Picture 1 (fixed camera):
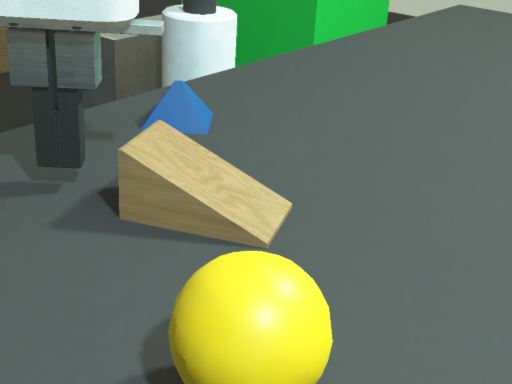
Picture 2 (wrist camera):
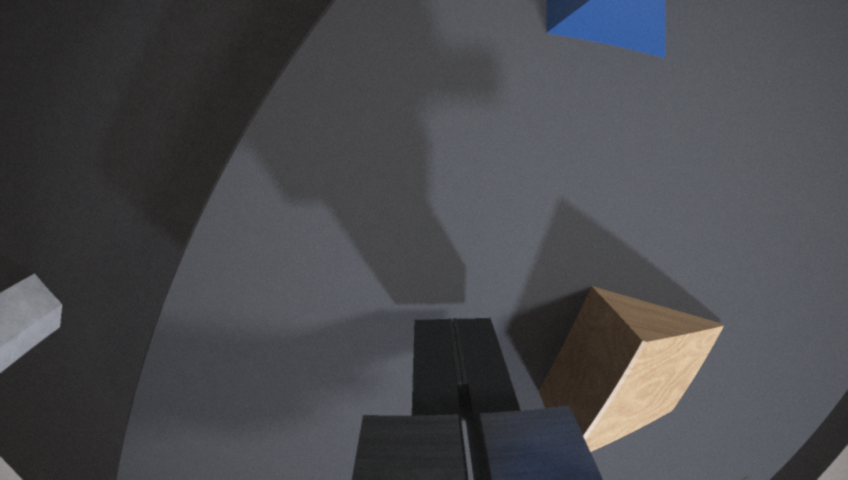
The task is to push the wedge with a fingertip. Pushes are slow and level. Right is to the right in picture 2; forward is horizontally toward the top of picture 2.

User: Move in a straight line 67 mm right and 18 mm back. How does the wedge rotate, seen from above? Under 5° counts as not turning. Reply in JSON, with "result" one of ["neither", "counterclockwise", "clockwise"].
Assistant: {"result": "neither"}

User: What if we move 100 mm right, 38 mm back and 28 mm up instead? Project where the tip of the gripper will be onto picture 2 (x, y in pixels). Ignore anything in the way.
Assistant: (689, 429)
